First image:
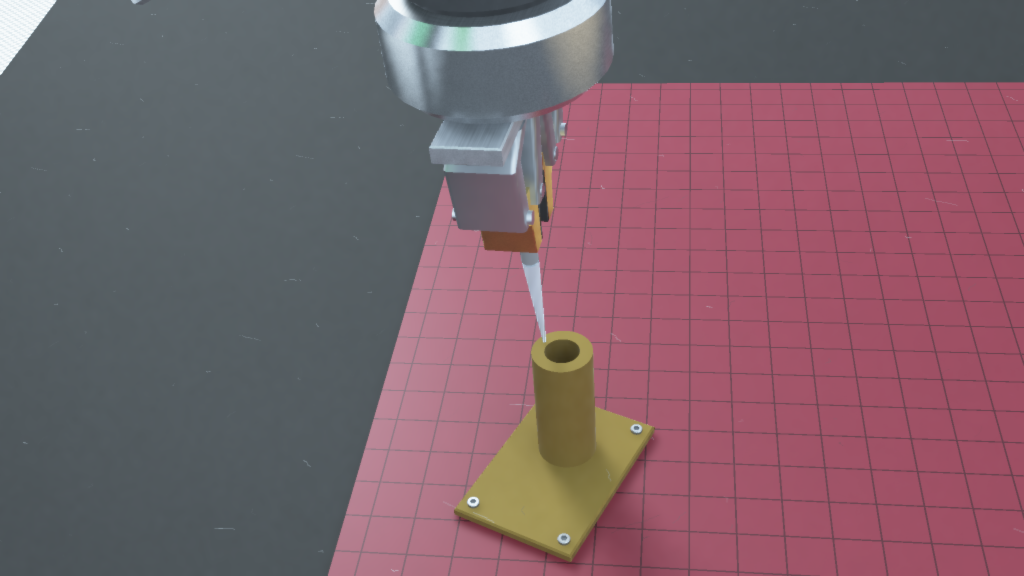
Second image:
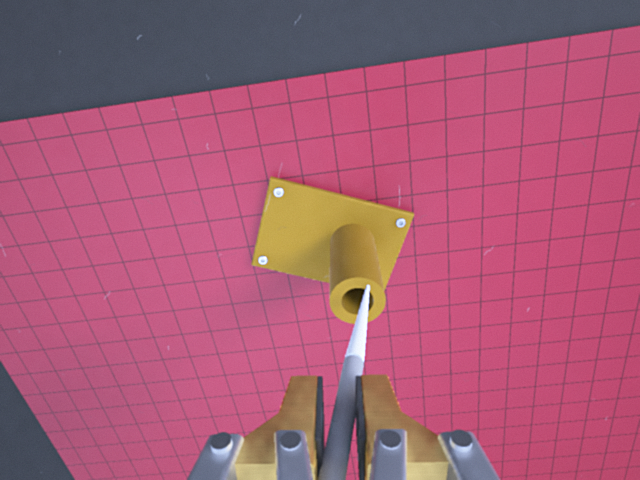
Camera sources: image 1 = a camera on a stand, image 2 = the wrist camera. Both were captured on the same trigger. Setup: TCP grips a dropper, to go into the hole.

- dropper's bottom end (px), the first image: [544, 341]
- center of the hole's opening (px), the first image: [562, 351]
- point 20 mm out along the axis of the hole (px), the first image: [559, 309]
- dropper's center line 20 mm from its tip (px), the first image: [538, 306]
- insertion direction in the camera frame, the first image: [0.07, 0.78, 0.63]
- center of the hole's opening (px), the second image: [357, 301]
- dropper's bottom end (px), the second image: [368, 286]
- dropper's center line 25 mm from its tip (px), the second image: [361, 323]
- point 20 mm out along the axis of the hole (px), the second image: [360, 333]
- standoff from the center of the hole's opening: 0.3 mm
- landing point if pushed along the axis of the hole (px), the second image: [368, 285]
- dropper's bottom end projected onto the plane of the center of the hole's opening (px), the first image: [544, 341]

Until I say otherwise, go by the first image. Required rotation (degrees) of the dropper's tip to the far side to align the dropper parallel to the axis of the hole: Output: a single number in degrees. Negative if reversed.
-9

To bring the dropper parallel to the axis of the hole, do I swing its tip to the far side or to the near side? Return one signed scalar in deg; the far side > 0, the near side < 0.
-9

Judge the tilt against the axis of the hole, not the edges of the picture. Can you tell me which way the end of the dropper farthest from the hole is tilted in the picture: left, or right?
Left

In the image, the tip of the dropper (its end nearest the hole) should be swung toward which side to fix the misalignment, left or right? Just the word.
left

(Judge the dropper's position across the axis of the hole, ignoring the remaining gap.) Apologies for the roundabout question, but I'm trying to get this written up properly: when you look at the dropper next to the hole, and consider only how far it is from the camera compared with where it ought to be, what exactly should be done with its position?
Move it closer to the camera

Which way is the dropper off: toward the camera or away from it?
Away from the camera, 5.9 mm.

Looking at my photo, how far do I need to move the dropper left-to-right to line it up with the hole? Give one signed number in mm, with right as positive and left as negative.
+6.3 mm

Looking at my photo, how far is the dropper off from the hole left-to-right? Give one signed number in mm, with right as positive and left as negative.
-6.3 mm
